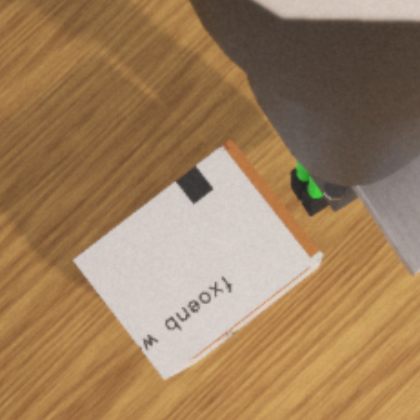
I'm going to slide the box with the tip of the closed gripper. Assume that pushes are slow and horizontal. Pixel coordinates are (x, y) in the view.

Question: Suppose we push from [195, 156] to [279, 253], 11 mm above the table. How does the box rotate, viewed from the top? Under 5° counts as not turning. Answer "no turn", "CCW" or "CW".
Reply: CW
